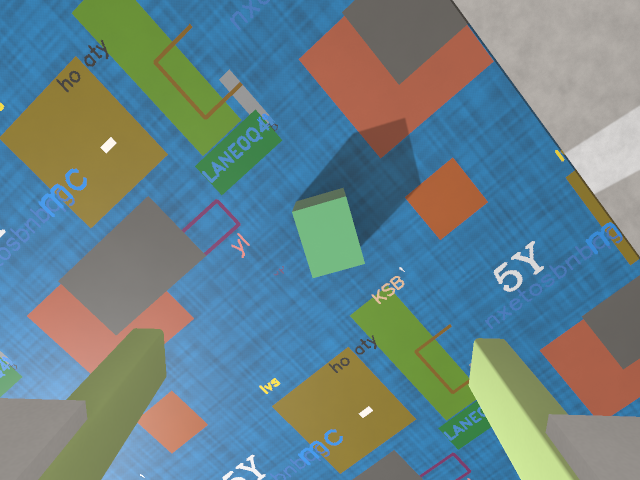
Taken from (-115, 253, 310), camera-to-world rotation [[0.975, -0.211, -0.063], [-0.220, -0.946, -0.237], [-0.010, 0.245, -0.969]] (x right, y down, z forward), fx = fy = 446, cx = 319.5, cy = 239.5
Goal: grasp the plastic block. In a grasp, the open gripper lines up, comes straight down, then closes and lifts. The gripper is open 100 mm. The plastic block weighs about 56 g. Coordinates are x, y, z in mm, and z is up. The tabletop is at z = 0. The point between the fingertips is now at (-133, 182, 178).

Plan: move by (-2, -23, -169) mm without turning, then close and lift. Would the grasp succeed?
No.
